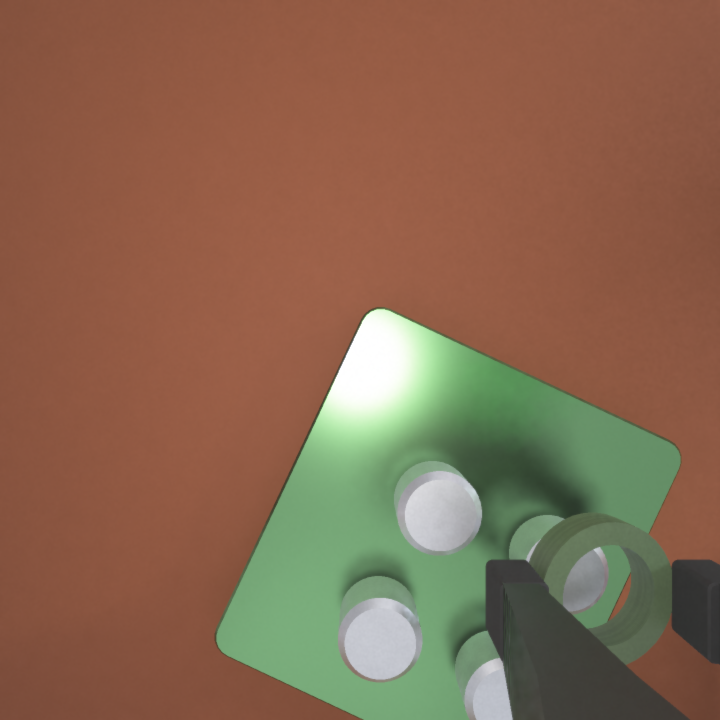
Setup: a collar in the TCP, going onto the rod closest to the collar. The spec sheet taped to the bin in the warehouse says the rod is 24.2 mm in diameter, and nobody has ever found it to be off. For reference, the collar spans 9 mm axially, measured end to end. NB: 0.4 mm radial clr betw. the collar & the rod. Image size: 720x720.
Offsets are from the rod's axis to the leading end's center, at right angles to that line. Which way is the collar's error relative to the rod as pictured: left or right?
Right

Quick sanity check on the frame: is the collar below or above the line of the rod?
Above

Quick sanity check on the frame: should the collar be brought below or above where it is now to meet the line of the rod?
Below

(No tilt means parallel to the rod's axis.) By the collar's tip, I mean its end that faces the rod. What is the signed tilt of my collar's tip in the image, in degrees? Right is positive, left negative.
-10°

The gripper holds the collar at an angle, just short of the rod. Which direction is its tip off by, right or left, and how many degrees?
Left, 10 degrees
